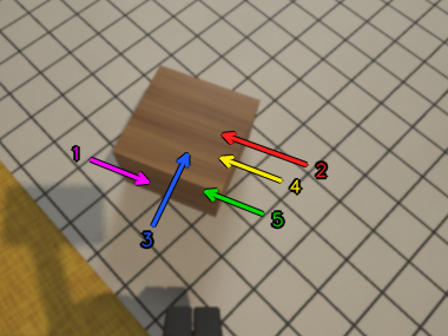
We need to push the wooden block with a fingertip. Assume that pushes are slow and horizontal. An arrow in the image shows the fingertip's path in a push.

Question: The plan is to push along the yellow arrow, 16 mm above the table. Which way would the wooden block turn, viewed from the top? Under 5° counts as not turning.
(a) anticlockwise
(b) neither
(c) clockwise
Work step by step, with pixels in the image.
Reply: The push goes from [280, 180] to [221, 158].
In the image, it goes mostly left.
The center of mass is at [188, 143].
The push's line passes through the center of mass.
Pushing left, through the center of mass, slides it with almost no turn.
Answer: b
